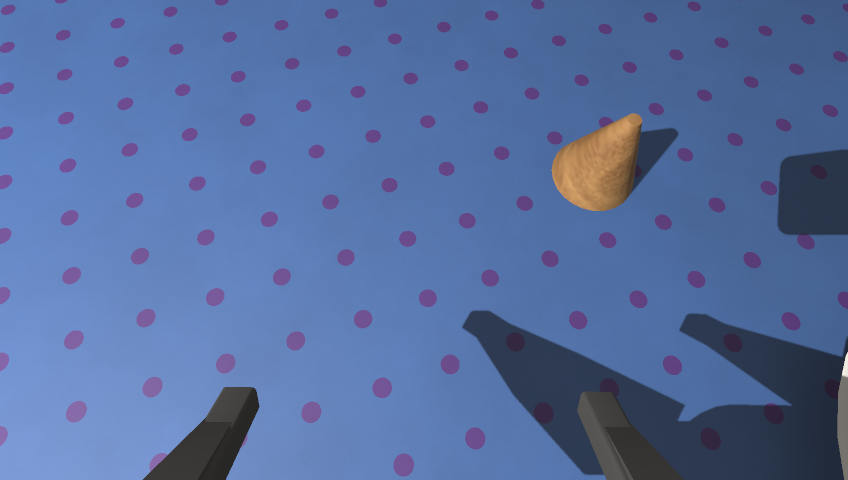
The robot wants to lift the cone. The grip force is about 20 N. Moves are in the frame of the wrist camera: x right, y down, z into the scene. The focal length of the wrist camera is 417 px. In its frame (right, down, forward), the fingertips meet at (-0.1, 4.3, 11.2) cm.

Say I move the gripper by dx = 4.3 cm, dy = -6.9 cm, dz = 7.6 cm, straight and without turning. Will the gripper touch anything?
No

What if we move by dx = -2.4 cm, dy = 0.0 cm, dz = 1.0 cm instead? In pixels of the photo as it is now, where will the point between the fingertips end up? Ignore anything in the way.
(335, 386)

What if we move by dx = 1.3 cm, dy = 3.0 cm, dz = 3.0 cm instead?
(457, 453)

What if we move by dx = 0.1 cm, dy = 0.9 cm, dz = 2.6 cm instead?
(424, 395)

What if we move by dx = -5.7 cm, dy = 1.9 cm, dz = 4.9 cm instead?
(273, 401)

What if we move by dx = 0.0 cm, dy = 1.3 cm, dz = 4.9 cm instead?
(420, 384)

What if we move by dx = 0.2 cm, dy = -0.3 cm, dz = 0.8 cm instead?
(426, 376)

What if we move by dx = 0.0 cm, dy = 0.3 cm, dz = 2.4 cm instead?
(419, 379)
